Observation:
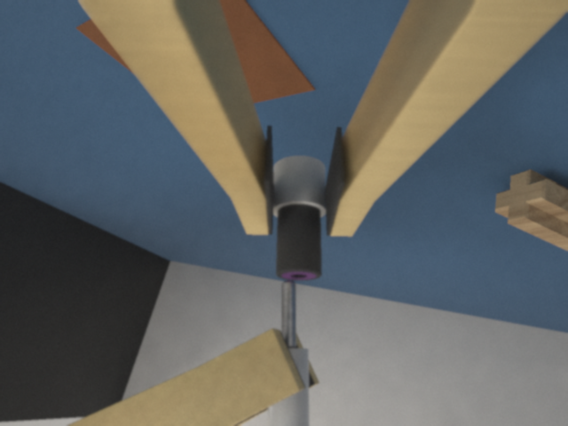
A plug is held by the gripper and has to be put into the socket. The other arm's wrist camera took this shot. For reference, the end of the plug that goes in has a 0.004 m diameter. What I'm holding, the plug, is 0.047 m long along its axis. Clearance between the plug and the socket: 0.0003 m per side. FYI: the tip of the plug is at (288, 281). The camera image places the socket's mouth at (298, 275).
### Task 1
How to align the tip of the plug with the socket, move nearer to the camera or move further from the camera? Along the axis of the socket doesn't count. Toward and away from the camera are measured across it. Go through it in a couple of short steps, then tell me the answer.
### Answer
Tip at (288, 281), socket at (298, 275)
Gap along the axis ≈ 0.8 mm
Pushed straight in, it lands at (288, 278)
Its miss has a component of 2.8 px further from the camera
Scale that way ≈ 0.79 px/mm
Offset = 2.8 / 0.79 = 3.5 mm
Answer: nearer
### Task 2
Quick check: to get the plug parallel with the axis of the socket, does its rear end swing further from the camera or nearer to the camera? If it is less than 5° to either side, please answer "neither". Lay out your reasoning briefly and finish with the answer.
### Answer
If it were straight, the plug would be seen about 78° from end-on
It's seen about 80° from end-on
Its rear end leans 80 - 78 = 2° further from the camera, so its tip points nearer to the camera
Answer: neither
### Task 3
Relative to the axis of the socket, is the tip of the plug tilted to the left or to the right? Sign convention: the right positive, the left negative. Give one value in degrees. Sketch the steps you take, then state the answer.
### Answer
Tip at (288, 281)
30 mm back along its center line: (288, 397)
If it were straight, that would be at (287, 398)
The difference has a component of 1.4 px to the right
At about 3.89 px/mm, that's 1.4 / 3.89 = 0.4 mm
Its rear end leans asin(0.4 / 30) = 1° that way, so its tip points to the left
Answer: -1
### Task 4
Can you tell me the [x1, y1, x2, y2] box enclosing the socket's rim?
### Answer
[290, 274, 307, 277]
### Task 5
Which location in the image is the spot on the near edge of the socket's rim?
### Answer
(298, 274)
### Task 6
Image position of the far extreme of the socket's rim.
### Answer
(298, 277)
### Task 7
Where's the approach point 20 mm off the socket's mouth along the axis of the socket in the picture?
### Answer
(298, 352)
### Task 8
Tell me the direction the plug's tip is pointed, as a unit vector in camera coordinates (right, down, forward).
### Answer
[0.01, -0.94, 0.33]
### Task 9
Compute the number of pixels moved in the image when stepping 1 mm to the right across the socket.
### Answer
3.6
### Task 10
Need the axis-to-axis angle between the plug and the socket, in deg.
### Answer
2°
